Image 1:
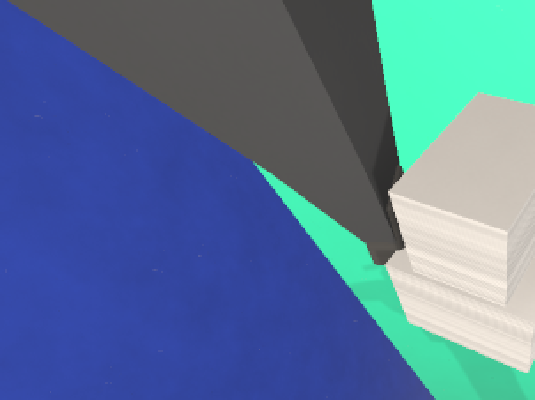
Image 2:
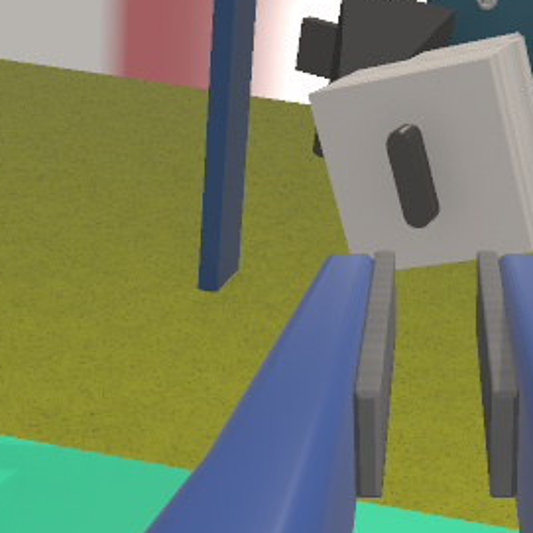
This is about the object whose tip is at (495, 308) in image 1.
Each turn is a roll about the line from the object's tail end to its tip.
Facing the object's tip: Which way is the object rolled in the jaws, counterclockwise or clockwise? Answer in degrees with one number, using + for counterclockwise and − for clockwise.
+24.8

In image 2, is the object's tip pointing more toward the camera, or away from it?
Toward
